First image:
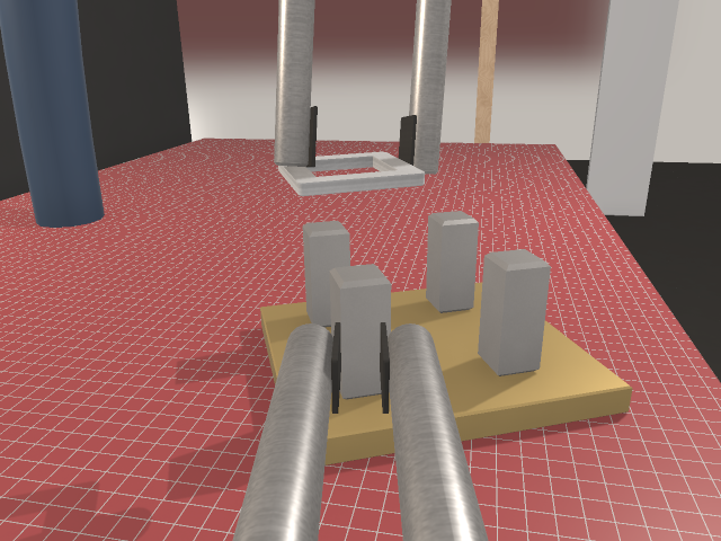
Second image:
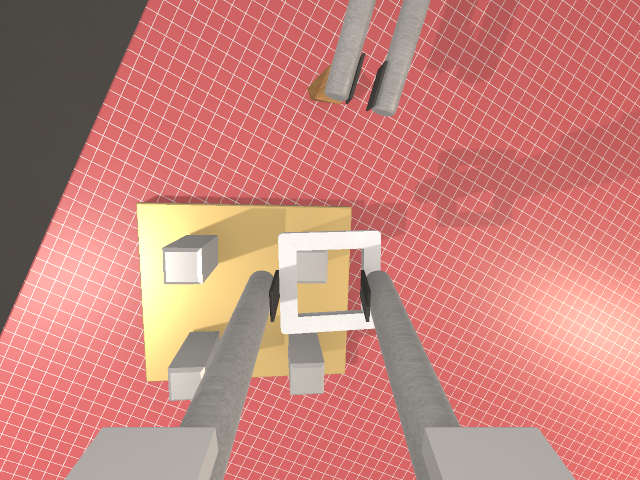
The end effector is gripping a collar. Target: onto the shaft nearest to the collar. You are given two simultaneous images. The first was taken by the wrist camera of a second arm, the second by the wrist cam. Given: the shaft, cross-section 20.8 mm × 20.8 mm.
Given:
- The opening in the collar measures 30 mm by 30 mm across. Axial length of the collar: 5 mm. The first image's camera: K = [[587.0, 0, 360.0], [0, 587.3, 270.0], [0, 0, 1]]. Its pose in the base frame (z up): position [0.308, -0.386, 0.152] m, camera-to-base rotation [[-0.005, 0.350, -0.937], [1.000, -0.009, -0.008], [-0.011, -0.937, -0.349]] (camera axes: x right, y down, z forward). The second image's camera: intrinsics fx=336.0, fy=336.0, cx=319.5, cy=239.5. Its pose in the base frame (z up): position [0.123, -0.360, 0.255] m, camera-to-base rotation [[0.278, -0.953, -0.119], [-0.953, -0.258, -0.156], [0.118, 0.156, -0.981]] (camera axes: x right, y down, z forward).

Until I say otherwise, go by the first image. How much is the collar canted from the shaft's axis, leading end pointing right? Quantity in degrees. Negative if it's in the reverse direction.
+0.4
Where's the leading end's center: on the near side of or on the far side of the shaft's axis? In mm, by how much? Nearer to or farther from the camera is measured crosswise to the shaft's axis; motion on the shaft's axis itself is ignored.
near side, 4.5 mm
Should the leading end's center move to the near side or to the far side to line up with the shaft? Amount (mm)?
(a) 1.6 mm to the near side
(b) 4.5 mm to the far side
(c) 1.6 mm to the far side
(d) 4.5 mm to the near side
b
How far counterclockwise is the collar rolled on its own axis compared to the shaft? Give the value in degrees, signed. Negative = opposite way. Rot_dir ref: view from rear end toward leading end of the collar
+2.1
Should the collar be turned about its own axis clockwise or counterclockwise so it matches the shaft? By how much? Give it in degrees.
clockwise, 2.1 degrees
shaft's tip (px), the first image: (359, 272)
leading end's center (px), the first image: (347, 177)
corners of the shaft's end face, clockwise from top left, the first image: (334, 267), (373, 263), (384, 277), (343, 281)
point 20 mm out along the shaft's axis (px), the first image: (358, 225)
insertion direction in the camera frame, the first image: [0.01, 0.94, 0.35]
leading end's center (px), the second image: (329, 280)
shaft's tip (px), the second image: (310, 266)
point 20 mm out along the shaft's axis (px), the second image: (313, 275)
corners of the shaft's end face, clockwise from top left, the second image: (295, 252), (325, 252), (324, 280), (295, 281)
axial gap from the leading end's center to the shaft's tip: 40.0 mm
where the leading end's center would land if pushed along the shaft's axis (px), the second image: (319, 261)
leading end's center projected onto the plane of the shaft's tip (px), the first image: (349, 276)
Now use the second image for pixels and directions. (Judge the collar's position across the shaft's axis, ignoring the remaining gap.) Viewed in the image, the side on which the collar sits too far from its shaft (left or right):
Right
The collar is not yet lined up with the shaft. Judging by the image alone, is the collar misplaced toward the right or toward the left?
Toward the right
